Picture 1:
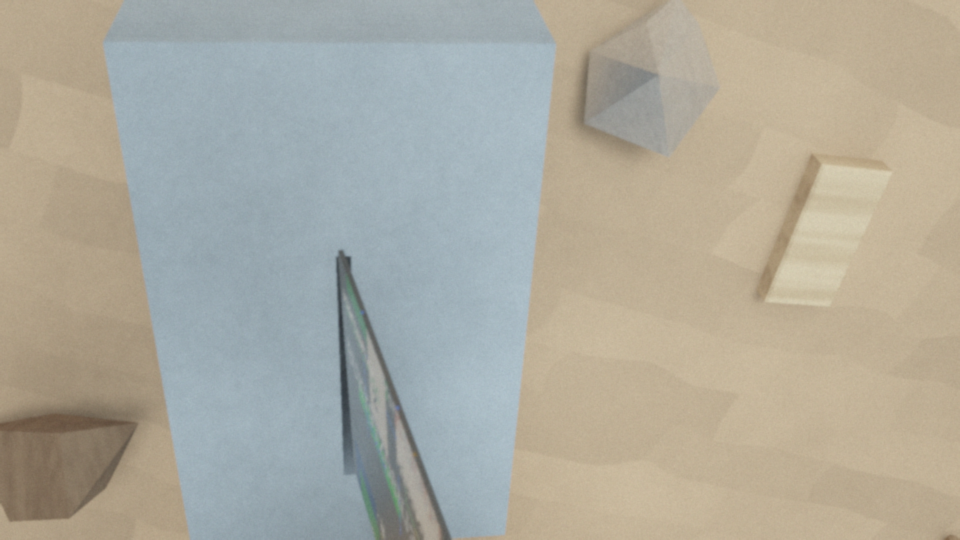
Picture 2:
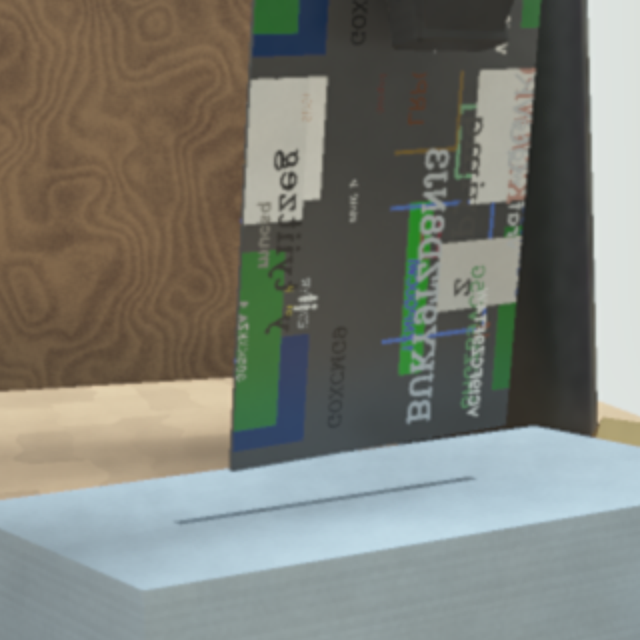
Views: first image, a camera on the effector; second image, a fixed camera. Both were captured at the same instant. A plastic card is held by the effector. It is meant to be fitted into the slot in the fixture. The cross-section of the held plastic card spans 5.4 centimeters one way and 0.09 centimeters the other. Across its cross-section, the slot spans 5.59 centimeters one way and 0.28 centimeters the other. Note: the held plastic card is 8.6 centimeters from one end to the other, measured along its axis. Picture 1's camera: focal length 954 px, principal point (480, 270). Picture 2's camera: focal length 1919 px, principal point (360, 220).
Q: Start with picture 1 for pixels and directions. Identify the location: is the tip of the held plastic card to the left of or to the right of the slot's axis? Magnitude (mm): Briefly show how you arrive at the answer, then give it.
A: Leading end at (349, 369), slot at (347, 374)
Gap along the axis ≈ 7.6 mm
Pushed straight in, it lands at (348, 343)
Its miss has a component of 2.1 px to the right
Scale that way ≈ 5.21 px/mm
Offset = 2.1 / 5.21 = 0.4 mm
Final answer: right, 0.4 mm
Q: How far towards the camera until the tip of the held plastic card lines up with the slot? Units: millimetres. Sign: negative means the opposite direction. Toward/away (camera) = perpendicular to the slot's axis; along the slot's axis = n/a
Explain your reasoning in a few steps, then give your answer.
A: Picture 1: leading end at (349, 369), slot at (347, 374)
Picture 2: leading end at (373, 447), slot at (332, 499)
Let g be the gap along the axis, d the offset away from picture 1's camera, and s the offset to the right in picture 1
s ≈ 0.4 mm
In picture 1 it looks -1.0 mm out along the axis: 0.65 g + 0.76 d = -1.0
In picture 2 it looks 8.2 mm out along the axis: 0.98 g - 0.1 d - 0.17 s = 8.2
Solving: g = 7.6 mm, d = -7.8 mm
Final answer: -7.8
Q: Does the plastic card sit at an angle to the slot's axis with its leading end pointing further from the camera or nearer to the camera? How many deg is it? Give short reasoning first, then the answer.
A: If it were straight, the plastic card would be seen about 40° from end-on
It's seen about 42° from end-on
Its rear end leans 42 - 40 = 2° further from the camera, so its leading end points nearer to the camera
Final answer: nearer, 2 degrees
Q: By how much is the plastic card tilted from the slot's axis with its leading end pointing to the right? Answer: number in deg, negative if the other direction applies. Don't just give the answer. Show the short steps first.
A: Leading end at (349, 369)
30 mm back along its center line: (388, 488)
If it were straight, that would be at (352, 491)
The difference has a component of 35.8 px to the right
At about 6.28 px/mm, that's 35.8 / 6.28 = 5.7 mm
Its rear end leans asin(5.7 / 30) = 11° that way, so its leading end points to the left
Final answer: -11
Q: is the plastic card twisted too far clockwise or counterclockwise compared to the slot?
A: counterclockwise
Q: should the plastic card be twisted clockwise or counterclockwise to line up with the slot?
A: clockwise
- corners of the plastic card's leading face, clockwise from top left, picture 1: (338, 256), (343, 255), (358, 463), (354, 464)
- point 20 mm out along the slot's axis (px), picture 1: (349, 447)
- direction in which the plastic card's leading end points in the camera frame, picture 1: [-0.32, -0.56, 0.76]
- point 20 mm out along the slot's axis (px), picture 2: (328, 375)
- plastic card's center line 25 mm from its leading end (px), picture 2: (383, 298)
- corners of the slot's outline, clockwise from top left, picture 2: (171, 521), (469, 476), (478, 478), (180, 524)
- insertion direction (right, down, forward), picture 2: [0.03, 1.00, 0.05]
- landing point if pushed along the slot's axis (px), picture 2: (374, 493)
